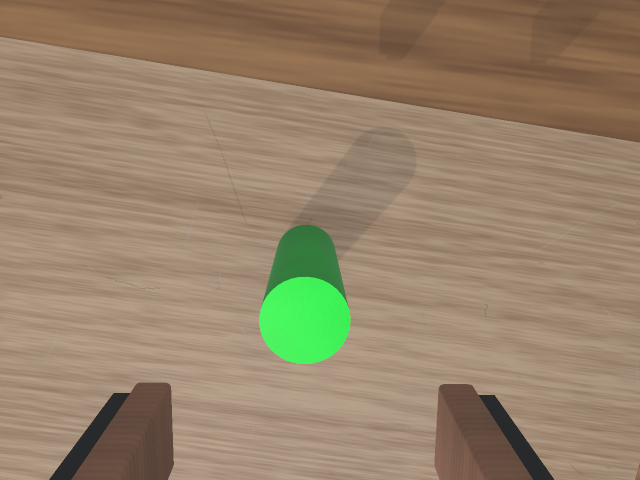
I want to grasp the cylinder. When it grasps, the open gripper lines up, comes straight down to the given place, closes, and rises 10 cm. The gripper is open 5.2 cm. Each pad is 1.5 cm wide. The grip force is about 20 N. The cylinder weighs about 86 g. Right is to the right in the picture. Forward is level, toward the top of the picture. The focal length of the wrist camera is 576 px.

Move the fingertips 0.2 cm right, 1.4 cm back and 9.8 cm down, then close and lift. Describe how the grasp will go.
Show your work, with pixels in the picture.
Open fingertips: (241, 326) and (382, 327)
Their height above the table: 10.9 cm
Way in: clear.
The fingers overlap it by 0.7 cm from their tips.
Width at the pads: 3.2 cm
Once gripped, the pads press on it head-on.
Weight: about 86 g
Center of mass: (305, 280), 0.4 cm horizontally from the middle of where it's gripped
The pads can hold that.
Answer: It's held firmly, and lifts cleanly.
